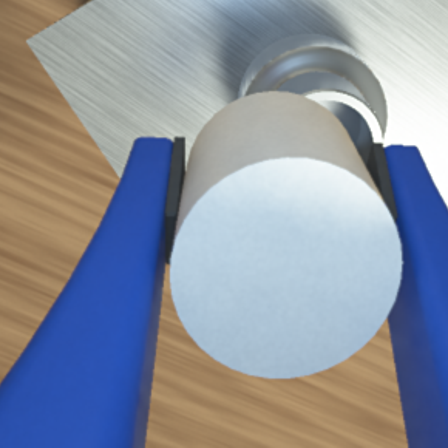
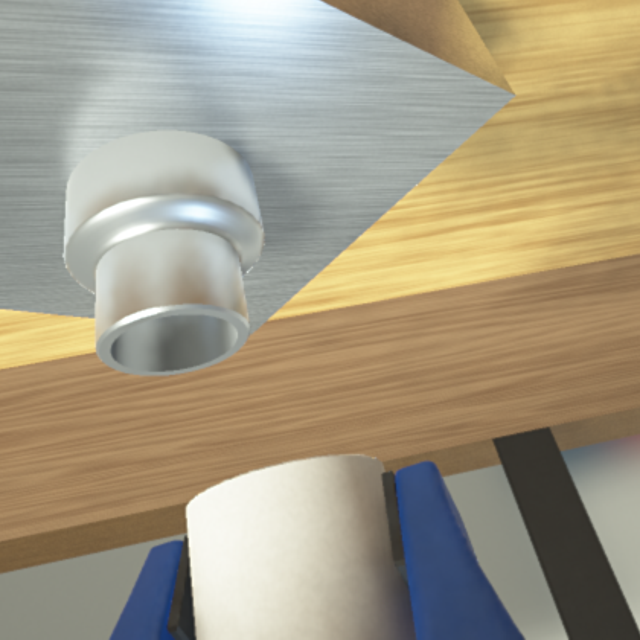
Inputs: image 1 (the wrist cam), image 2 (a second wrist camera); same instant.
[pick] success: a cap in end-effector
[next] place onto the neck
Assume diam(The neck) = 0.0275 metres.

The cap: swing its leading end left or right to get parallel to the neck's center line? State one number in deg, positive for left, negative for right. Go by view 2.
0.1
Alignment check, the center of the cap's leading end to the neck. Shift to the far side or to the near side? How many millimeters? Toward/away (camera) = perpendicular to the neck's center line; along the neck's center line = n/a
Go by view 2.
far side, 0.8 mm
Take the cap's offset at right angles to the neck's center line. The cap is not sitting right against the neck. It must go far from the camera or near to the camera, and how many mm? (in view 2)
Far from the camera, by 0.8 mm.
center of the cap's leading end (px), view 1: (272, 174)
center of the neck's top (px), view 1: (325, 148)
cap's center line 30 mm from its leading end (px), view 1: (287, 267)
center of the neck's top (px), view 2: (175, 344)
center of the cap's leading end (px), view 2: (286, 488)
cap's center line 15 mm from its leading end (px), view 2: (306, 602)
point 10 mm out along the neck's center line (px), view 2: (180, 399)
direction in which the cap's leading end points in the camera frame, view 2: [-0.20, -0.76, 0.62]
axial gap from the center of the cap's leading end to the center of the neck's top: 27.3 mm
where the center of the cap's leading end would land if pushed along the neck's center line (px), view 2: (259, 328)
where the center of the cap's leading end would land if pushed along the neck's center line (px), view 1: (264, 123)
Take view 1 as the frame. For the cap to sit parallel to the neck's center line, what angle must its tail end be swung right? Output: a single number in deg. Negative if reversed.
-0.1
